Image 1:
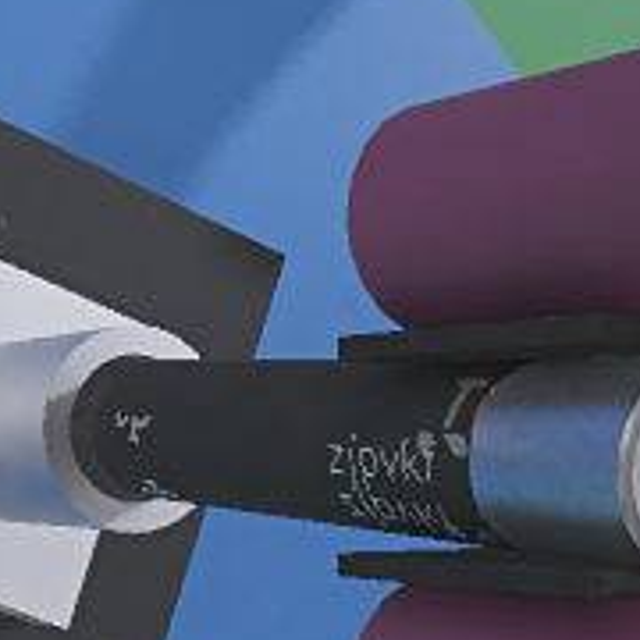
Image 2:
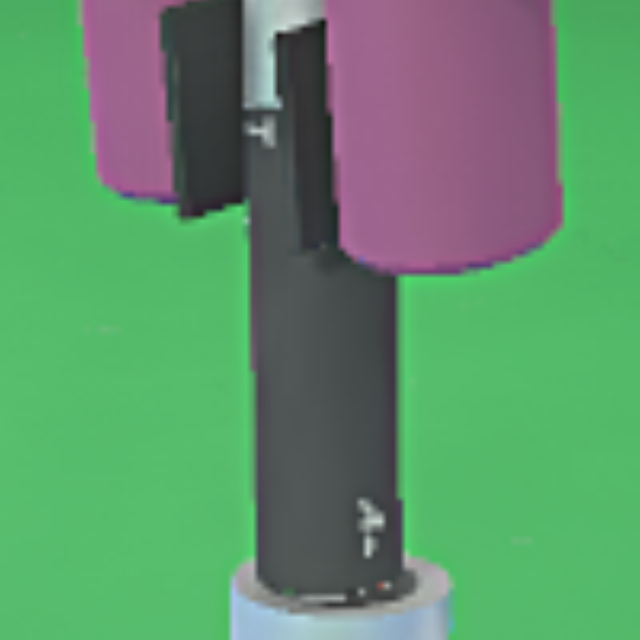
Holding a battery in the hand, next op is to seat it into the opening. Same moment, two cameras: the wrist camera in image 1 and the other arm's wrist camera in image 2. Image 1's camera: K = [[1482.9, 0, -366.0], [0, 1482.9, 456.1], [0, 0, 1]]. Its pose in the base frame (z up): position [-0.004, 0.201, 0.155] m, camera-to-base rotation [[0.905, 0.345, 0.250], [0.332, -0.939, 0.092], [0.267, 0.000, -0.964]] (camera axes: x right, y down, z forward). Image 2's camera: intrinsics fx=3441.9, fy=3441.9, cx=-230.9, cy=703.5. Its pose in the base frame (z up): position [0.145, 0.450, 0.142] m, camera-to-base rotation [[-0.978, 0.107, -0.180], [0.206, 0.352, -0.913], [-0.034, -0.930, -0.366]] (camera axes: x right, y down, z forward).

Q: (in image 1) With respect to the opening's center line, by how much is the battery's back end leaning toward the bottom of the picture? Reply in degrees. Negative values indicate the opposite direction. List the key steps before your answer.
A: Tip at (152, 428)
30 mm back along its center line: (472, 451)
If it were straight, that would be at (472, 418)
The difference has a component of 32.6 px toward the bottom of the picture
At about 17.68 px/mm, that's 32.6 / 17.68 = 1.8 mm
Its back end leans asin(1.8 / 30) = 3° that way, so its tip points toward the top of the picture
Answer: 3
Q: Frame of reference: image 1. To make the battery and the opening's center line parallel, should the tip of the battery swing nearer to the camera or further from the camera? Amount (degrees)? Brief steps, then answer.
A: If it were straight, the battery would be seen about 35° from end-on
It's seen about 35° from end-on
Its back end leans 35 - 35 = 0°
Answer: 0°
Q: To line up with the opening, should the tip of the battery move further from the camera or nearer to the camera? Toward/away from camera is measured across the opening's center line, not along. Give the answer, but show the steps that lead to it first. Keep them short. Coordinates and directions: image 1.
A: Image 1: tip at (152, 428), opening at (135, 428)
Image 2: tip at (329, 578), opening at (341, 580)
Let g be the gap along the axis, d the offset away from image 1's camera, and s the offset downward in image 1
s ≈ 0.0 mm
In image 1 it looks 1.2 mm out along the axis: 0.56 g + 0.83 d = 1.2
In image 2 it looks 0.2 mm out along the axis: 0.94 g - 0.23 d + 0.24 s = 0.2
Solving: g = 0.5 mm, d = 1.1 mm
Answer: nearer
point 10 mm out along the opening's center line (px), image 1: (220, 426)
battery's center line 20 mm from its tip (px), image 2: (324, 308)
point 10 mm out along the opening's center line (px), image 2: (344, 449)
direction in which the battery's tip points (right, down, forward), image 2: [0.07, 0.95, 0.32]
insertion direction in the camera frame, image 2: [0.03, 0.93, 0.37]
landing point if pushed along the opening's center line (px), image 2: (328, 584)
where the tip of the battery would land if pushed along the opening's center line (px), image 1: (148, 428)
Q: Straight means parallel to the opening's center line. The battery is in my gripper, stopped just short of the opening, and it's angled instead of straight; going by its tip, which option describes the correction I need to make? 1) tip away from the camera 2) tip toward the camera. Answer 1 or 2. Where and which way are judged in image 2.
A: 1
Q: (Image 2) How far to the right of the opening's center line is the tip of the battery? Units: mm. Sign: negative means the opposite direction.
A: -0.9
